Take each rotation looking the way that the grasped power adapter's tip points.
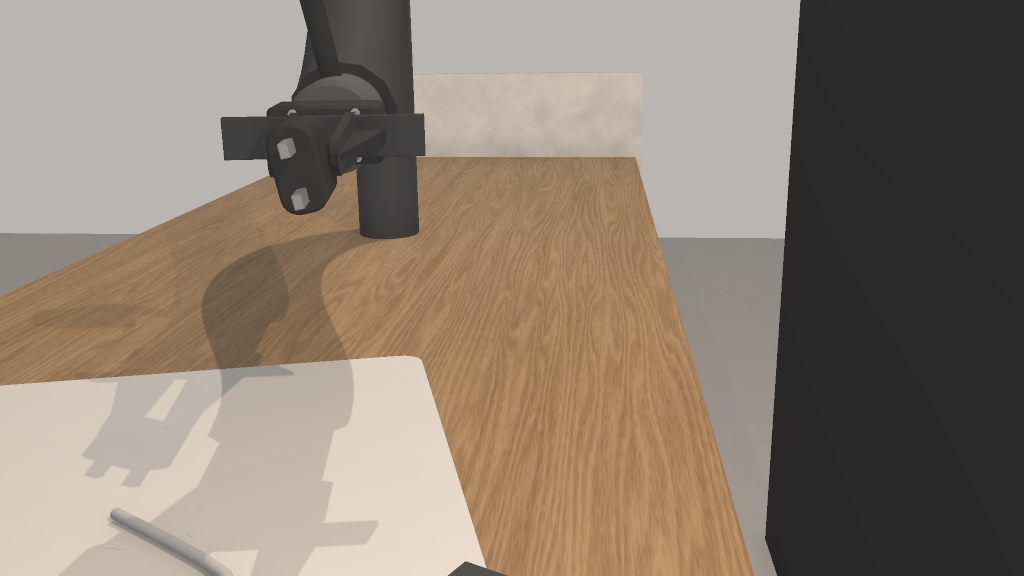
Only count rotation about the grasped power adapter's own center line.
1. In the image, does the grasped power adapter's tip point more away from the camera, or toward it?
Toward

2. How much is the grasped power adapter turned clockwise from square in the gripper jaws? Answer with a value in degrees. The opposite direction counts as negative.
11

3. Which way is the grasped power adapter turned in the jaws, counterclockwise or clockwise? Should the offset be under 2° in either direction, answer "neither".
Clockwise
